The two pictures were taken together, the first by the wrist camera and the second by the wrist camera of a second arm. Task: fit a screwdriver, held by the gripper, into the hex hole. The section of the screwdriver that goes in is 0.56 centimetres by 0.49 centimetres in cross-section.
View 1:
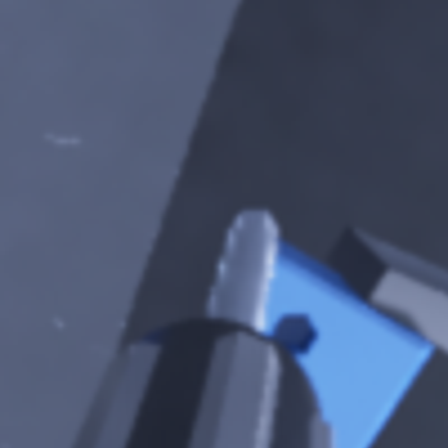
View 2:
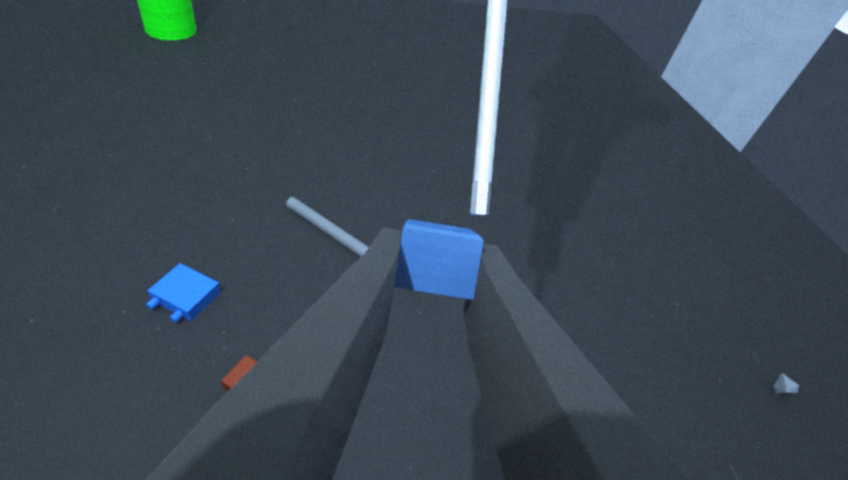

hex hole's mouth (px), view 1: (293, 334)
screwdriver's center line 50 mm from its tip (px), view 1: (231, 329)
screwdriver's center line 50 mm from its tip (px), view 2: (493, 49)
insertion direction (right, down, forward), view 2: [-0.16, 0.98, 0.10]
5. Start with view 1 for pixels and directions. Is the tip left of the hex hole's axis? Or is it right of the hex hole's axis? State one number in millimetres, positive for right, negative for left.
-5.5
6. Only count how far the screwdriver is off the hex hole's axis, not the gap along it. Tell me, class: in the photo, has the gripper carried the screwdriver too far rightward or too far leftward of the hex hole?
It has carried it too far leftward.
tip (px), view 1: (254, 230)
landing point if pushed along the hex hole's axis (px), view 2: (476, 229)
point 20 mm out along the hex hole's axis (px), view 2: (462, 156)
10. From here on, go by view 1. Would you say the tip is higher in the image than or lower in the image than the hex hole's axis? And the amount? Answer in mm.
higher, 13.8 mm
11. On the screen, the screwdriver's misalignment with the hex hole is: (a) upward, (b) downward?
(a) upward
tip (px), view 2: (479, 215)
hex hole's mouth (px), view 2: (450, 227)
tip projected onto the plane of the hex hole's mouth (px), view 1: (252, 224)
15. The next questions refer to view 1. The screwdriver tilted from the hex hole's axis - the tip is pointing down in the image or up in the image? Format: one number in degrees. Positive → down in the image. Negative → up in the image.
-2
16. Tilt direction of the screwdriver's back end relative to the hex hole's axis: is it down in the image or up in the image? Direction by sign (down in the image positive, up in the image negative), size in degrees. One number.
+2
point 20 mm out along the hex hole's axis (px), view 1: (305, 370)
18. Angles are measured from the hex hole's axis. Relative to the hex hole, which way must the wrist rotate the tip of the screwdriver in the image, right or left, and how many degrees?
Left, 6 degrees
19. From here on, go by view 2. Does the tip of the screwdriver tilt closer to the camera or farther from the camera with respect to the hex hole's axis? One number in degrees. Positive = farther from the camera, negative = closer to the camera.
-3
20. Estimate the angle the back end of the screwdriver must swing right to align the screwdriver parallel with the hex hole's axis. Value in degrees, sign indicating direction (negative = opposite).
+5
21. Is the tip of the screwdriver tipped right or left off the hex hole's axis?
right
